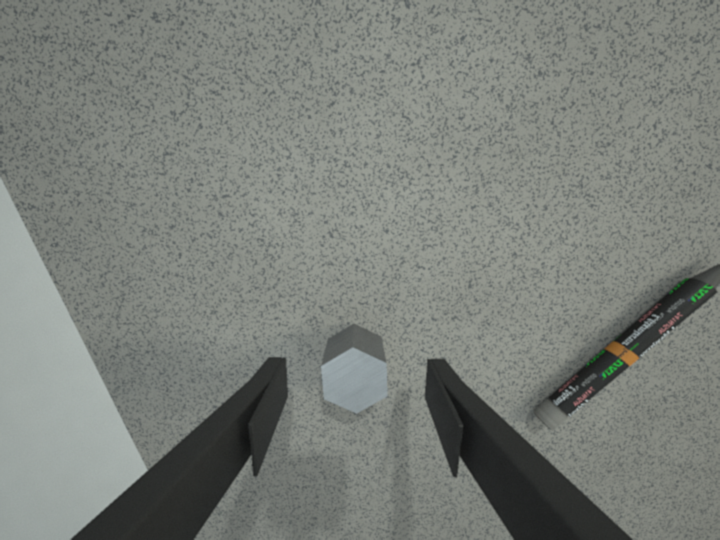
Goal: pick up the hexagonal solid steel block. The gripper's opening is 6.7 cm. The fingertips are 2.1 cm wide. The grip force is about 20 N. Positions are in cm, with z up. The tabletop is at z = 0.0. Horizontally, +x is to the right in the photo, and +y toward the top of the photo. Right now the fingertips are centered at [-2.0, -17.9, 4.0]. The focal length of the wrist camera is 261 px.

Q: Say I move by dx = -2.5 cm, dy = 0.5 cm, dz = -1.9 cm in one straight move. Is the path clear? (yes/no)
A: no
